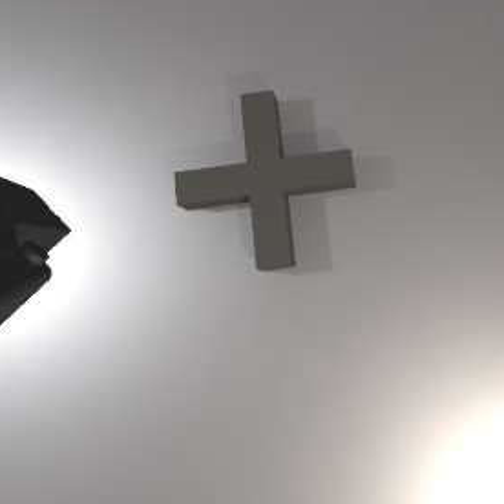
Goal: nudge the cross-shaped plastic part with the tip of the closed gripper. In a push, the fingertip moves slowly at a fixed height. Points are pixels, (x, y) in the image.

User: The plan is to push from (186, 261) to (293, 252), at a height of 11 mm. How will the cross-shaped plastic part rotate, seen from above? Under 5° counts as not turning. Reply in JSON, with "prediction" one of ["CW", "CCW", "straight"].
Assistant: {"prediction": "CCW"}
